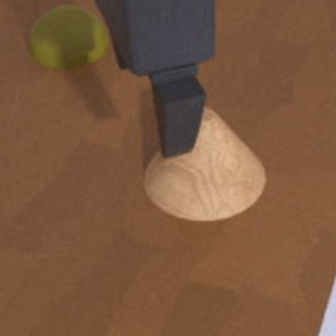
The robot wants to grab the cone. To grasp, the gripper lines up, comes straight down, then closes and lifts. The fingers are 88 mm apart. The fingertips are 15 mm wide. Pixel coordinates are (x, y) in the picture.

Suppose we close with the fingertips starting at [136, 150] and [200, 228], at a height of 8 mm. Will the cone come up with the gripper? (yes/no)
no
